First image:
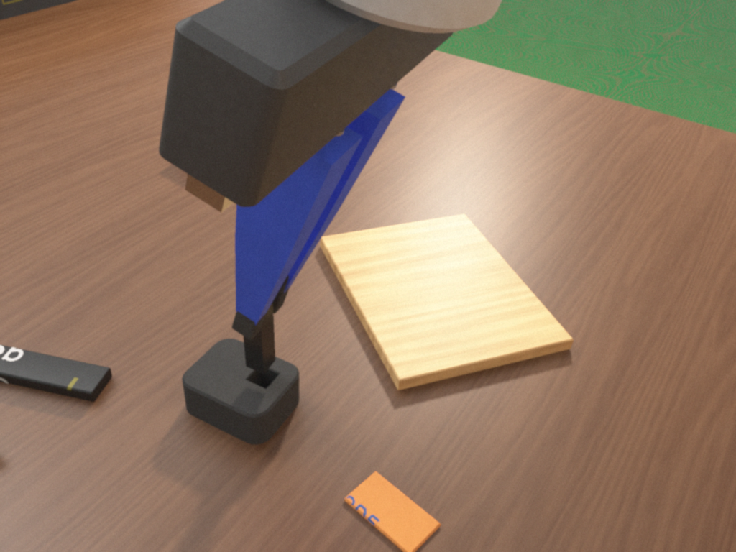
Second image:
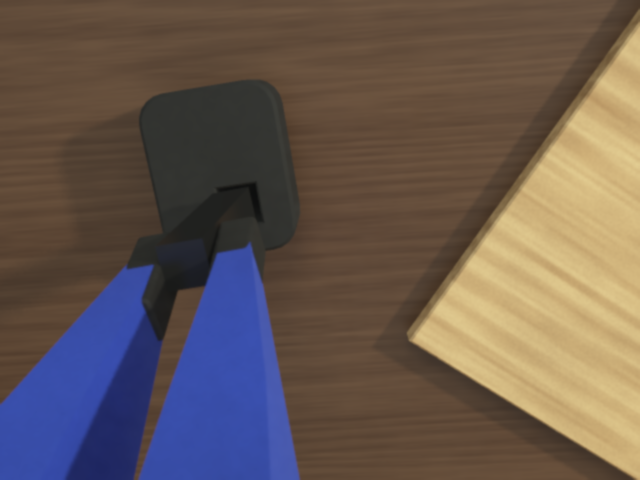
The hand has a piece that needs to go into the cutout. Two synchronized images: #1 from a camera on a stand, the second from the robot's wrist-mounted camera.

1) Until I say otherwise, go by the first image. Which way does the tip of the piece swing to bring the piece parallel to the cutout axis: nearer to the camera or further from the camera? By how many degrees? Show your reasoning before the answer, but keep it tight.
If it were straight, the piece would be seen about 45° from end-on
It's seen about 40° from end-on
Its tail end leans 45 - 40 = 5° nearer to the camera, so its tip points further from the camera
Answer: 5° nearer
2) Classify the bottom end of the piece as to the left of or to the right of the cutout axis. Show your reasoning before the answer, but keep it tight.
Tip at [260, 363], cutout at [262, 376]
Gap along the axis ≈ 7.2 mm
Pushed straight in, it lands at [261, 375]
Its miss has a component of 1.5 px to the left
Scale that way ≈ 2.41 px/mm
Offset = 1.5 / 2.41 = 0.6 mm
Answer: Left
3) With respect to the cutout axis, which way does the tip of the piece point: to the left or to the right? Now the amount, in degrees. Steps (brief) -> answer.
Tip at [260, 363]
10 mm back along its center line: [259, 347]
If it were straight, that would be at [259, 345]
The difference has a component of 0.3 px to the left
At about 2.51 px/mm, that's 0.3 / 2.51 = 0.1 mm
Its tail end leans asin(0.1 / 10) = 1° that way, so its tip points to the right
Answer: 1° right
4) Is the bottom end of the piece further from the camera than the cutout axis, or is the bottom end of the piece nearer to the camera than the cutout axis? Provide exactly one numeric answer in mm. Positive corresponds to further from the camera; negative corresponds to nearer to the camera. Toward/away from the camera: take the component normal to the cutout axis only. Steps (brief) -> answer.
The first image: tip at [260, 363], cutout at [262, 376]
The second image: tip at [234, 208], cutout at [239, 205]
Let g be the gap along the axis, d the offset away from the first image's camera, and s the offset to the right in the first image
s ≈ -0.6 mm
In the first image it looks 5.4 mm out along the axis: 0.7 g + 0.72 d = 5.4
In the second image it looks 1.1 mm out along the axis: 0.24 g - 0.96 d + 0.12 s = 1.1
Solving: g = 7.1 mm, d = 0.6 mm
Answer: +0.6
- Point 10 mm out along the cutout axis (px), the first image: [262, 359]
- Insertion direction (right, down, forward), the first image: [-0.06, 0.79, 0.61]
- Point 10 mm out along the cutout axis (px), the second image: [233, 214]
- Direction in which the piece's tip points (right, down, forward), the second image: [0.09, -0.29, 0.95]
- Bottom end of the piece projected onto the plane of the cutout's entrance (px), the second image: [238, 202]
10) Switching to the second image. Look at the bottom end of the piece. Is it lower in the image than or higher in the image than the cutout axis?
Higher
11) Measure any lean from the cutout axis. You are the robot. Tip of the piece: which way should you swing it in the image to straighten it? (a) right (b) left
b
